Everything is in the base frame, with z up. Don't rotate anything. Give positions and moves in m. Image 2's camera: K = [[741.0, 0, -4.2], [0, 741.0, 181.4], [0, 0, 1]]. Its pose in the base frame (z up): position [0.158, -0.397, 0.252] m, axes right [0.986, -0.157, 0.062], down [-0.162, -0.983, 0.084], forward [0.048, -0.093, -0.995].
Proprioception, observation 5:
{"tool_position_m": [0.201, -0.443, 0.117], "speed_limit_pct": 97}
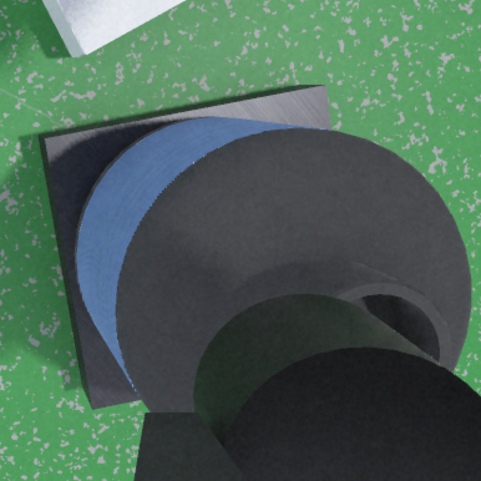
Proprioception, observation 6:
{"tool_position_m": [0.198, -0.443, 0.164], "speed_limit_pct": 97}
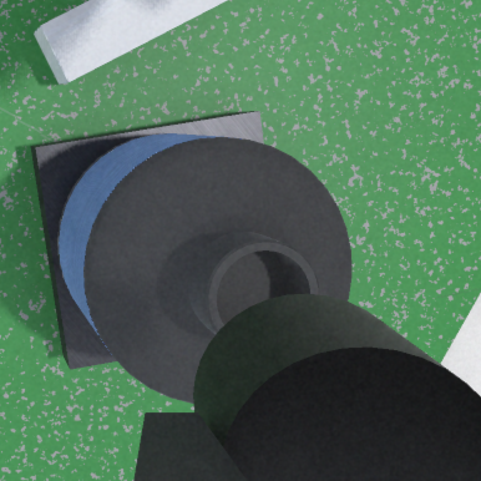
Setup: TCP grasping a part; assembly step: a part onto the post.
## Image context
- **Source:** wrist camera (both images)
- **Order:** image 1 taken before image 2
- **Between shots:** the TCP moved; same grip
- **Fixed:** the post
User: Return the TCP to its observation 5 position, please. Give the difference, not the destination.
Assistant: [0.003, 0.000, -0.047]

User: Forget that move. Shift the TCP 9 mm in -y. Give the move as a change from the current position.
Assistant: [0.000, -0.009, 0.000]

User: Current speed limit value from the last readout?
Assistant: 97%
